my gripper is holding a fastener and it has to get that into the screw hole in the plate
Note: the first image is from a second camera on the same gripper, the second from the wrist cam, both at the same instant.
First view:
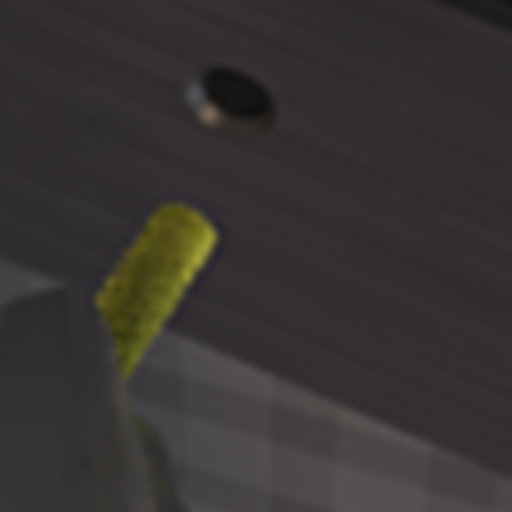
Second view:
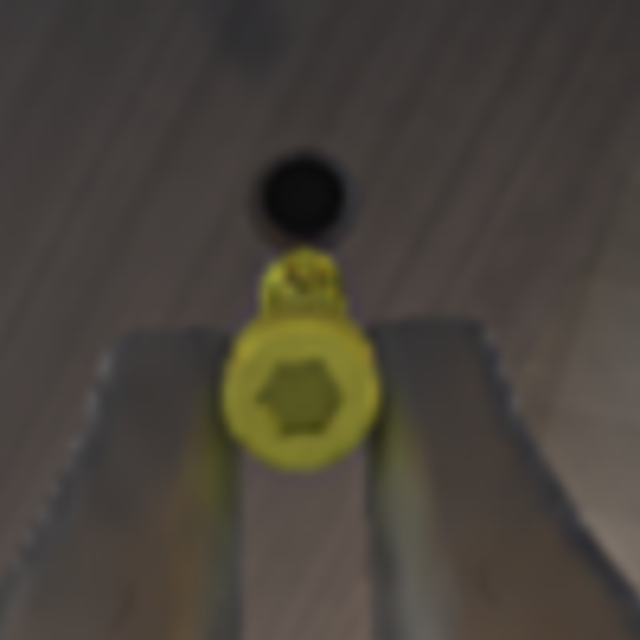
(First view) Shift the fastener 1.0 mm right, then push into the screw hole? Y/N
No. That move goes the wrong way. Tilt the fastener's tail end 5.8° right and 5.1° towards the camera, pivoting on its tip. Shift the fastener 1.0 mm left. Then push it straight in.
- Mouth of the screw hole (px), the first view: [231, 101]
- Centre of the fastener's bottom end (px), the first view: [186, 225]
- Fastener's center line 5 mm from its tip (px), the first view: [145, 287]
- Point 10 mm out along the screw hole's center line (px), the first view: [172, 215]
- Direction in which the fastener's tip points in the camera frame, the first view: [0.45, -0.65, 0.61]
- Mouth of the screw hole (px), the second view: [304, 202]
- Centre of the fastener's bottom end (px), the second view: [303, 288]
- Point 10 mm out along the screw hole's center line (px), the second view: [306, 264]
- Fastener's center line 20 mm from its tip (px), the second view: [300, 393]
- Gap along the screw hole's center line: 10.5 mm
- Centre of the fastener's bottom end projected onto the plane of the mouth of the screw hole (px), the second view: [301, 222]
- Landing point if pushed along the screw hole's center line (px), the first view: [247, 104]
